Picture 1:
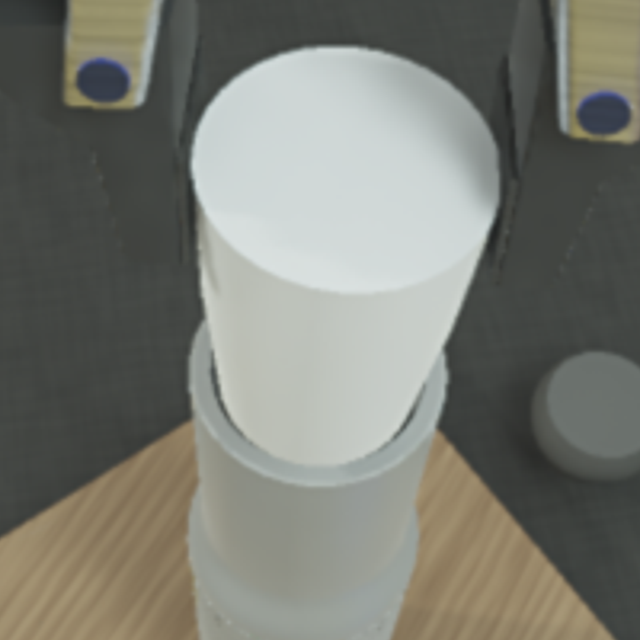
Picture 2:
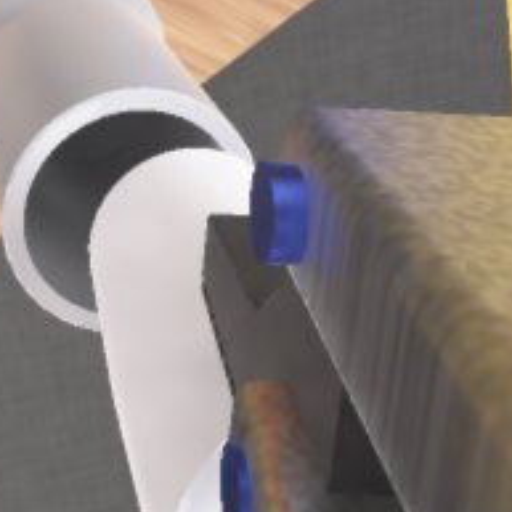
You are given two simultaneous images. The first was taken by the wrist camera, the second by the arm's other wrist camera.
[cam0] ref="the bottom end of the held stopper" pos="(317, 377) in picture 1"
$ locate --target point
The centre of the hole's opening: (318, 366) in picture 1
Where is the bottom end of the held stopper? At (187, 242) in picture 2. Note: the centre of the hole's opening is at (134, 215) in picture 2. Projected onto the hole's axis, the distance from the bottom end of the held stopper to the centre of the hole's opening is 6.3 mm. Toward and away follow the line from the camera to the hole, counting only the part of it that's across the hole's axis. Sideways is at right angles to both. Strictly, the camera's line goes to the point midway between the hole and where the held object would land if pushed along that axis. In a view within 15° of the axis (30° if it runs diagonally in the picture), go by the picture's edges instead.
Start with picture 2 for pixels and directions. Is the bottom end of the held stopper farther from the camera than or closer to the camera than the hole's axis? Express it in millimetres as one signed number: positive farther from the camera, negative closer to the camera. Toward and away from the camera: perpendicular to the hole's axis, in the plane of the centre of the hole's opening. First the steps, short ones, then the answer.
Picture 2: tip at (187, 242), hole at (134, 215)
Picture 1: tip at (317, 377), hole at (318, 366)
Let g be the gap along the axis, d the offset away from picture 2's camera, and s the offset to the right in picture 2
s ≈ 4.3 mm
In picture 2 it looks 5.4 mm out along the axis: 0.53 g + 0.85 d - 0.03 s = 5.4
In picture 1 it looks -1.3 mm out along the axis: 0.48 g - 0.44 d - 0.76 s = -1.3
Solving: g = 6.4 mm, d = 2.5 mm
Answer: +2.5
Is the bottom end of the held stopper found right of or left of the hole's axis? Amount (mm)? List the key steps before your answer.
Tip at (187, 242), hole at (134, 215)
Gap along the axis ≈ 6.3 mm
Pushed straight in, it lands at (173, 215)
Its miss has a component of 34.7 px right
Scale that way ≈ 8.01 px/mm
Offset = 34.7 / 8.01 = 4.3 mm
Answer: Right, 4.3 mm
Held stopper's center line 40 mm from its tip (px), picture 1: (345, 179)
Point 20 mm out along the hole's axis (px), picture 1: (326, 282)
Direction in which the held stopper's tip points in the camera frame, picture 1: [-0.04, 0.46, 0.89]
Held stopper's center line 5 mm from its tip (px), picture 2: (200, 265)
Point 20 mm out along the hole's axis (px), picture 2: (178, 314)
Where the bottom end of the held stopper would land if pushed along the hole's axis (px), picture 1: (315, 401)
